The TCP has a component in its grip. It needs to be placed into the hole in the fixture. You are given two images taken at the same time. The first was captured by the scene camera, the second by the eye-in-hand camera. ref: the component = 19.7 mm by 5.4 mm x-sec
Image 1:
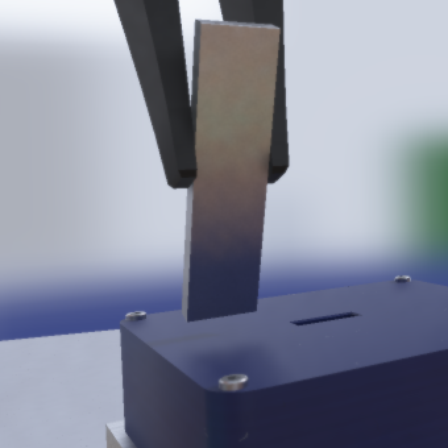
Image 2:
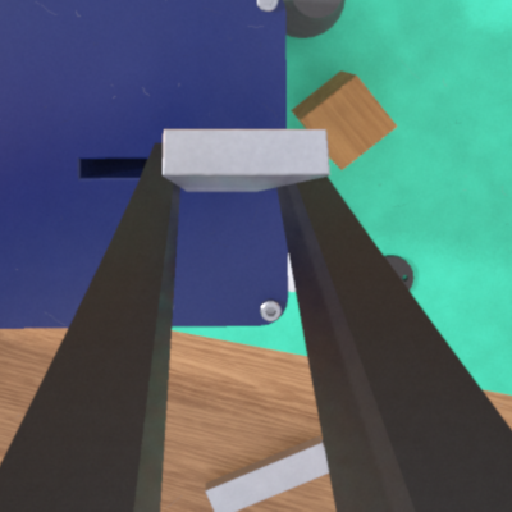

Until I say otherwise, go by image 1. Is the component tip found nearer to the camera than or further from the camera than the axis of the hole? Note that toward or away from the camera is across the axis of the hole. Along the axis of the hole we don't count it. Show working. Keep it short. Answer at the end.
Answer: Image 1: tip at (219, 312), hole at (326, 318)
Image 2: tip at (222, 181), hole at (113, 168)
Let g be the gap along the axis, d the offset away from image 1's camera, and s the offset to the right in image 1
s ≈ -30.4 mm
In image 1 it looks 3.6 mm out along the axis: 0.98 g + 0.2 d + 0.01 s = 3.6
In image 2 it looks -13.9 mm out along the axis: 0.33 g + 0.91 d + 0.23 s = -13.9
Solving: g = 6.0 mm, d = -9.8 mm
Final answer: nearer
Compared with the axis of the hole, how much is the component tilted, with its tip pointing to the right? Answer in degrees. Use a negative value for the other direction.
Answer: -7
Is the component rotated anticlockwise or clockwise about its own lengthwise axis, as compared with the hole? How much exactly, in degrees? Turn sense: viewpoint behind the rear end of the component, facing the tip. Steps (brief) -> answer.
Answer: Across its tip, its midline runs from (184, 317) to (253, 307)
Matched to the hole, that would run from (184, 318) to (253, 307)
So it's rolled about 1° clockwise
Final answer: 1° clockwise
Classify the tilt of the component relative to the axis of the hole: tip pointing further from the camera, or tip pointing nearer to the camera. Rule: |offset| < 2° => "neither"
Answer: further
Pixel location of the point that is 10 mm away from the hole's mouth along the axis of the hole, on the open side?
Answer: (324, 285)
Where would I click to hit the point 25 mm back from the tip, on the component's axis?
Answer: (224, 231)
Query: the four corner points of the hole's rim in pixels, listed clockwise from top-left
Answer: (291, 322), (350, 312), (359, 315), (299, 325)
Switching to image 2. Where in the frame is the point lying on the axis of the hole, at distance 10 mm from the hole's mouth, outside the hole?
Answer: (106, 179)
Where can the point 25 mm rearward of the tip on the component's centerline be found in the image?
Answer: (225, 176)
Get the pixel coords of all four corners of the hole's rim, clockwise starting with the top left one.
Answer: (79, 159), (147, 158), (147, 178), (79, 179)
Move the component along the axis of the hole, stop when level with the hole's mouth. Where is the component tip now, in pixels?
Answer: (221, 174)
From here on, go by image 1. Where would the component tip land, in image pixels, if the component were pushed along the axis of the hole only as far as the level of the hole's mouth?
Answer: (220, 334)
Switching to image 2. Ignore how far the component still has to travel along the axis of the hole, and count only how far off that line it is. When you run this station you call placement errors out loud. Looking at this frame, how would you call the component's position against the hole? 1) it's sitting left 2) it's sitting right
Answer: 2
